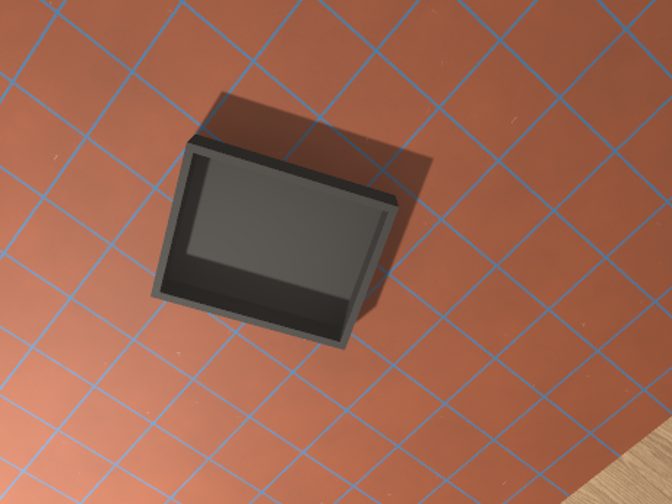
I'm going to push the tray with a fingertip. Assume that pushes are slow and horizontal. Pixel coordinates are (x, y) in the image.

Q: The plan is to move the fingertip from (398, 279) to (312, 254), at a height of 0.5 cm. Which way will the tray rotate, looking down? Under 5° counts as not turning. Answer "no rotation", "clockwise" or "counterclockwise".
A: no rotation
